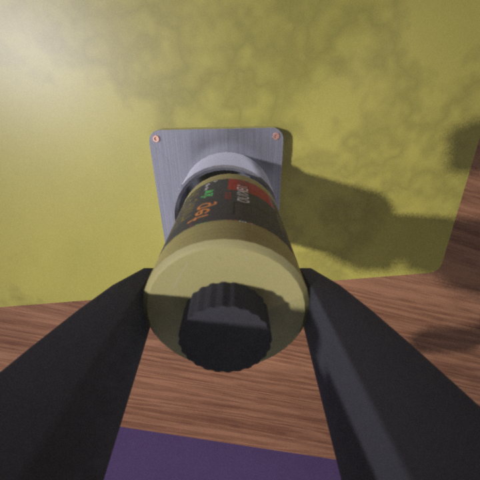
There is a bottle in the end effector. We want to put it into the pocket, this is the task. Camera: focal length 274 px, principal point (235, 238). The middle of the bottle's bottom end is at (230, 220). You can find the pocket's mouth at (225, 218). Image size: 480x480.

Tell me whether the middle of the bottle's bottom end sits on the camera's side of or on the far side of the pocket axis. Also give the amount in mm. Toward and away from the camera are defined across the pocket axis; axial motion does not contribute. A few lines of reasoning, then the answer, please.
Leading end at (230, 220), pocket at (225, 218)
Gap along the axis ≈ 3.9 mm
Pushed straight in, it lands at (230, 218)
Its miss has a component of 0.9 px towards the camera
Scale that way ≈ 1.42 px/mm
Offset = 0.9 / 1.42 = 0.6 mm
So: camera's side, 0.6 mm
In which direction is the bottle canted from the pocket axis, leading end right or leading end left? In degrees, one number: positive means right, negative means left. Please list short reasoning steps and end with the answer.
Leading end at (230, 220)
50 mm back along its center line: (228, 263)
If it were straight, that would be at (228, 263)
The difference has a component of 0.0 px left
At about 2.11 px/mm, that's 0.0 / 2.11 = 0.0 mm
Its back end leans asin(0.0 / 50) = 0° that way
So: 0
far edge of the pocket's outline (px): (223, 259)
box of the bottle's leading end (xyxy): [185, 176, 274, 258]
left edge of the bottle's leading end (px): (185, 217)
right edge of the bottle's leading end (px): (274, 223)
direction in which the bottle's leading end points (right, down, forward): [0.00, -0.47, 0.88]
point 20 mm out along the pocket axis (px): (224, 232)
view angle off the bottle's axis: 24°
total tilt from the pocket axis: 0°
